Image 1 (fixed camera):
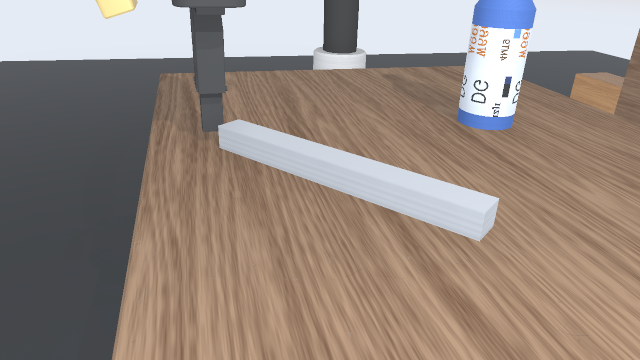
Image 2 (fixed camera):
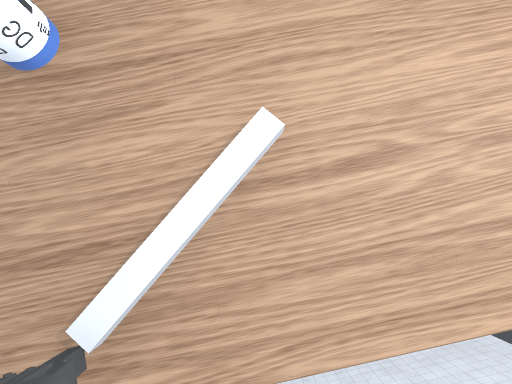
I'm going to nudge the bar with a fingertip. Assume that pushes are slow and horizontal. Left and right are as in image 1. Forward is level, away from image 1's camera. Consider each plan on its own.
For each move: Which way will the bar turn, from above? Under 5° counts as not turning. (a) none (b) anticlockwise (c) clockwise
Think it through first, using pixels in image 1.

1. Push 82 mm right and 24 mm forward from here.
Center of mass: [336, 168]
Path: [212, 129] to [299, 123]
Looking along the push, its line passes 109 mm left of the center of mass.
Pushing on the left turns it clockwise.
Answer: c

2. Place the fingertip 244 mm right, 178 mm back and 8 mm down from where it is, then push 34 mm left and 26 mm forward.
Center of mass: [336, 168]
Path: [542, 244] to [477, 222]
The line of the push goes through the center of mass.
That leaves almost no lever to turn it.
Answer: a
